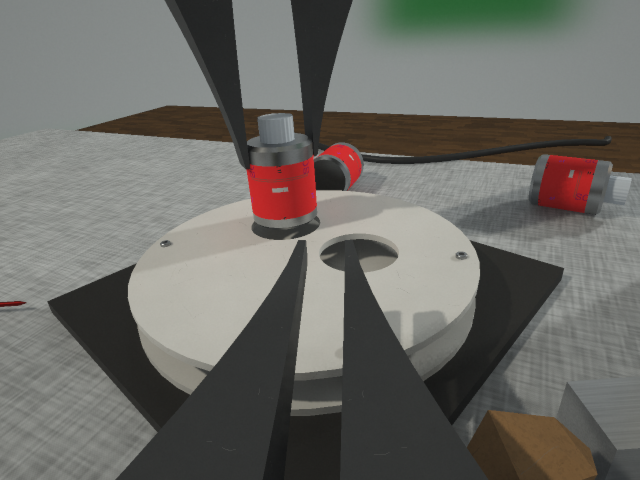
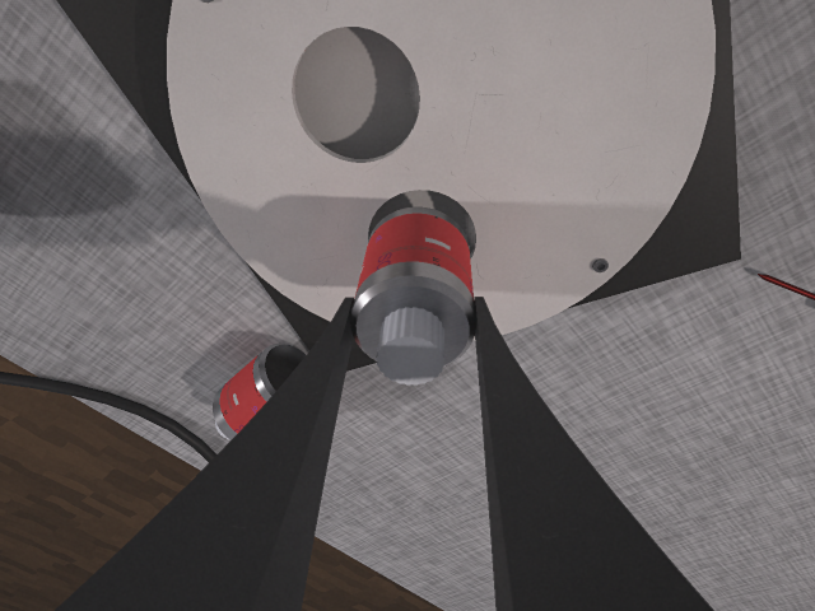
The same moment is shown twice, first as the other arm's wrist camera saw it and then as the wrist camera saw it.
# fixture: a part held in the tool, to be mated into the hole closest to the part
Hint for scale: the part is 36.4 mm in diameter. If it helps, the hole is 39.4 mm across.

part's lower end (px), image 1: [285, 217]
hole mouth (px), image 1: [285, 223]
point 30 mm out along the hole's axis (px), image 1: [280, 173]
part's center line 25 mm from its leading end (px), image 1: [281, 175]
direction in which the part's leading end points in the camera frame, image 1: [0.06, 0.89, 0.44]
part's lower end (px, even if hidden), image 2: [418, 250]
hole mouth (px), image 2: [421, 241]
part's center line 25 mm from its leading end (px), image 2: [415, 291]
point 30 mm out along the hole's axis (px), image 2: [418, 287]
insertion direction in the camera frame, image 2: [0.06, -0.58, 0.81]
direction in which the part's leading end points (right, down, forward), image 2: [0.06, -0.60, 0.80]
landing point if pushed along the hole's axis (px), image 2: [418, 246]
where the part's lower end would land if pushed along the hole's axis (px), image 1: [286, 222]
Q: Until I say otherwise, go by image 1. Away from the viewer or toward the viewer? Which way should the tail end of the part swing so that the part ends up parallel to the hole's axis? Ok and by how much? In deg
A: toward, 1°
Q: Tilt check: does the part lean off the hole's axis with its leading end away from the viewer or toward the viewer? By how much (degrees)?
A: toward, 1°
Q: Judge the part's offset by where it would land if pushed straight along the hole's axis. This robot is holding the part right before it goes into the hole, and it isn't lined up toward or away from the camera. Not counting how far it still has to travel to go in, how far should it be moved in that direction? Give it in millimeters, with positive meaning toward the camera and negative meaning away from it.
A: +2.5 mm
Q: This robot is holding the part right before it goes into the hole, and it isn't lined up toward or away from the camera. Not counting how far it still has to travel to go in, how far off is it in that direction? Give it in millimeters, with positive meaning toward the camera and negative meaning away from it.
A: -2.5 mm
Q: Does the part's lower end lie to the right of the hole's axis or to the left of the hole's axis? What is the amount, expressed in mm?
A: right, 0.3 mm
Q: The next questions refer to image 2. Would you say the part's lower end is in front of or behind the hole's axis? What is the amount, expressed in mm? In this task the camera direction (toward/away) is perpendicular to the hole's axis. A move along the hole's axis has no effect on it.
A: behind, 2.3 mm
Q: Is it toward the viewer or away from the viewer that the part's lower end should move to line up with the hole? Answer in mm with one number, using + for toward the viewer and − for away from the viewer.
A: 2.3
